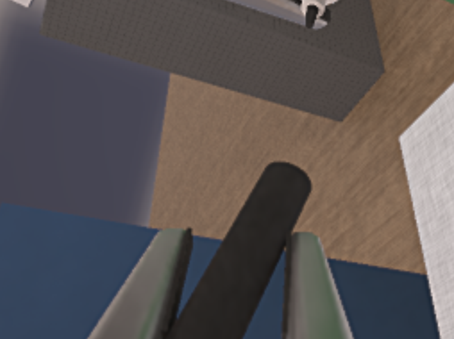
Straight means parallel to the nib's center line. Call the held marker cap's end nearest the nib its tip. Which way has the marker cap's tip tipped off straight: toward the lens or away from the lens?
Away from the lens, by 13.7°.
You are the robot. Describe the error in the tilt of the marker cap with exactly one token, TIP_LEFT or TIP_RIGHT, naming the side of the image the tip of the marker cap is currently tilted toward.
TIP_RIGHT
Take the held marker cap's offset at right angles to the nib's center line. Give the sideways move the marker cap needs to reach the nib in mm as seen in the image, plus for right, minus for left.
-1.6 mm
